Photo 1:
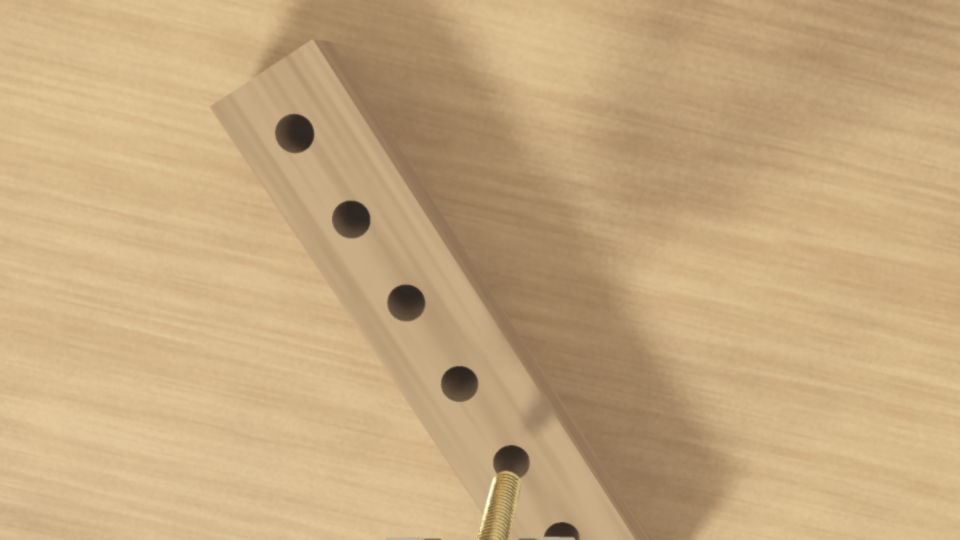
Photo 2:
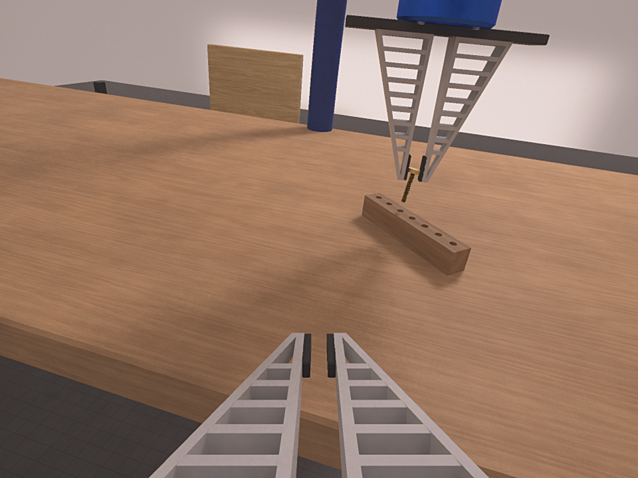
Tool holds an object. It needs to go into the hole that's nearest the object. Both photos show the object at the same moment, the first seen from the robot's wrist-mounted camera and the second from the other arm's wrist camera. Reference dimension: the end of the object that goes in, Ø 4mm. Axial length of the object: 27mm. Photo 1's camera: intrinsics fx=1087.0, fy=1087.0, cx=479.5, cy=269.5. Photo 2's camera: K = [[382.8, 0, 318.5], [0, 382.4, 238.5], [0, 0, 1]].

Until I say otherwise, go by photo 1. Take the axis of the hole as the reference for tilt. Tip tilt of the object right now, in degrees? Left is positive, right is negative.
-9°
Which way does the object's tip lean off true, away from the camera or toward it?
Toward
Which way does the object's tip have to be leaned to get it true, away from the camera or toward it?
Away
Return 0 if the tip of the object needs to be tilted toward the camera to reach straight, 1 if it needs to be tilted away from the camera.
1
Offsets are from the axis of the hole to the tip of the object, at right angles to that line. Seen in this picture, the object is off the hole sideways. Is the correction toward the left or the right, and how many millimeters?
Toward the right, 1 mm
